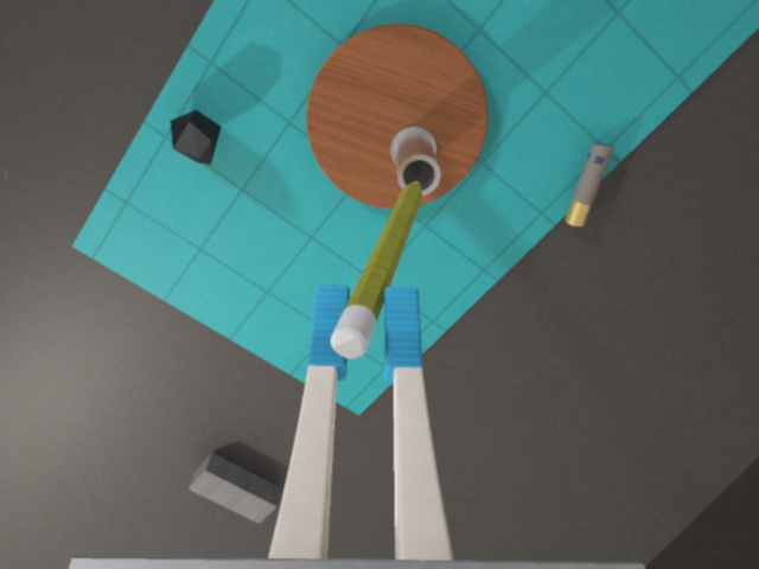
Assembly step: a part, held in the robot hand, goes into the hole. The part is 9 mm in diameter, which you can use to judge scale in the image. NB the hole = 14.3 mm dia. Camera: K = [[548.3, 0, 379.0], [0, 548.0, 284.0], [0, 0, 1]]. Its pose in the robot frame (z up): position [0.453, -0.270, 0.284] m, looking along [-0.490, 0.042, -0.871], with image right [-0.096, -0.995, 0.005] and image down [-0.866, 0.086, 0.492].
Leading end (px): [417, 181]
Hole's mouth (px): [418, 175]
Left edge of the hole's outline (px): [403, 179]
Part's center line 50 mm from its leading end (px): [399, 224]
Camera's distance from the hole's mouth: 24.7 cm
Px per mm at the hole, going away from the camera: 2.2
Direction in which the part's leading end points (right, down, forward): [0.19, -0.47, 0.86]
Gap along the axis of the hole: 1.9 mm
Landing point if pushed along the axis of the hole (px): [417, 179]
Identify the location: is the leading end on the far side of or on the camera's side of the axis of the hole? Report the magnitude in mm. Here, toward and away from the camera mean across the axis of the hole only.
Far side, 1.7 mm
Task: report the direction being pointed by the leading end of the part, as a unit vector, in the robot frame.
[-0.03, -0.20, -0.98]
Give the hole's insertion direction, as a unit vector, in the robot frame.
[0.00, 0.00, -1.00]
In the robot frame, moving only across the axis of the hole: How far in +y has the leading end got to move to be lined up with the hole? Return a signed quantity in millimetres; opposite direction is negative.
-0.8
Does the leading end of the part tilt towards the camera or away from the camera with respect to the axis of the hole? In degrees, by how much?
Away, 3.2°
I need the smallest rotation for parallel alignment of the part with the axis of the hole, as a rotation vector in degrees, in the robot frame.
[11, -2, 0]
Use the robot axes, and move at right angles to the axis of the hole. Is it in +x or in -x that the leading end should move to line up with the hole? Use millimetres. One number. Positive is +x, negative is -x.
+1.8
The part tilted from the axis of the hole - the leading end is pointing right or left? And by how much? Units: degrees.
Right, 10.9°
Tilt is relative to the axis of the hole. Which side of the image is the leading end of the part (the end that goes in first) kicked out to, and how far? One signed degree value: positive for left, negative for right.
-10.9°
